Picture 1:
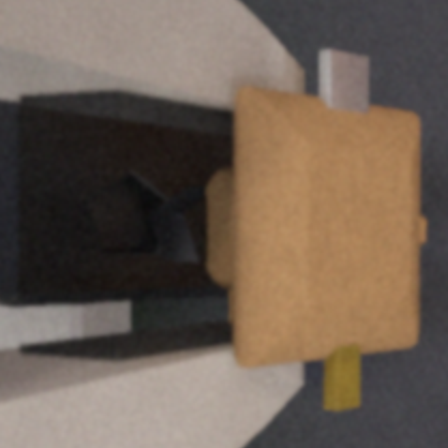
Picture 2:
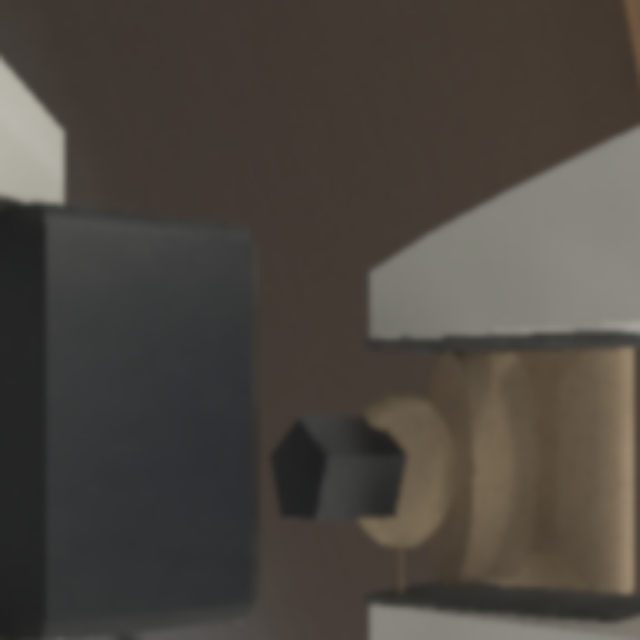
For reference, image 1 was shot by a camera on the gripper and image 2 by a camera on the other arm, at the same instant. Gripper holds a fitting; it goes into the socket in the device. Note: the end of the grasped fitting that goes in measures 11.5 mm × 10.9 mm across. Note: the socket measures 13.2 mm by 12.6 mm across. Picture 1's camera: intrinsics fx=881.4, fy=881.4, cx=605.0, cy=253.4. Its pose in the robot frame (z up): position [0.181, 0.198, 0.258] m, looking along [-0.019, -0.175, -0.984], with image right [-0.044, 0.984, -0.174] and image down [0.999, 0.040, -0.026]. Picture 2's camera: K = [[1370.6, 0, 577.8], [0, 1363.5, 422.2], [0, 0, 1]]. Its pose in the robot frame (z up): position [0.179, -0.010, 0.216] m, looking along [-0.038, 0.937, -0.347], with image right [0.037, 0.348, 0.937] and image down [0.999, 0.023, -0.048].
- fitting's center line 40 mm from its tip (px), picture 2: [576, 465]

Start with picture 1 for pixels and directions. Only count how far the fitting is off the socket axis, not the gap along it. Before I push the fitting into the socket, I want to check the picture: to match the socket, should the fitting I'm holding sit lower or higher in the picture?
higher

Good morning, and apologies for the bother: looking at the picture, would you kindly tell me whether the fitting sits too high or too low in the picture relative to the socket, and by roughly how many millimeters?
Too low, by 1.4 mm
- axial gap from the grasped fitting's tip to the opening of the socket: 14.5 mm
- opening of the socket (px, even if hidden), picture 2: [172, 463]
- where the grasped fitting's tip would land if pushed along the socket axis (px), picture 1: [137, 226]

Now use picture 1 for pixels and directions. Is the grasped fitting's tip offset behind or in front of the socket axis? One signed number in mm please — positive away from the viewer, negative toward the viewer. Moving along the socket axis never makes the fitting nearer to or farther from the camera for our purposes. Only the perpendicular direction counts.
0.8
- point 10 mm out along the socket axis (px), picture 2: [264, 461]
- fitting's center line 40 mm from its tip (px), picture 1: [359, 229]
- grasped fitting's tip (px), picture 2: [298, 473]

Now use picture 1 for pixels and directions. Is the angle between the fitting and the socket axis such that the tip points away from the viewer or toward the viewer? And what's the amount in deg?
0 deg
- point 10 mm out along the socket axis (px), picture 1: [165, 217]
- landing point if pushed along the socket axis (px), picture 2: [168, 477]
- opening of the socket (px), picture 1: [132, 217]

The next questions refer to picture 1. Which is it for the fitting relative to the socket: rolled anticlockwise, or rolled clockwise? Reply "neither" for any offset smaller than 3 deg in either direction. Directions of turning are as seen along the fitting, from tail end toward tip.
neither
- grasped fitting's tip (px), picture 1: [185, 226]

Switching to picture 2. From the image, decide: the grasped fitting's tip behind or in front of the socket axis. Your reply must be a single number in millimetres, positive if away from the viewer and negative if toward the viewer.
0.8

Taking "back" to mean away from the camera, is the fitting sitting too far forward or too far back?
too far back
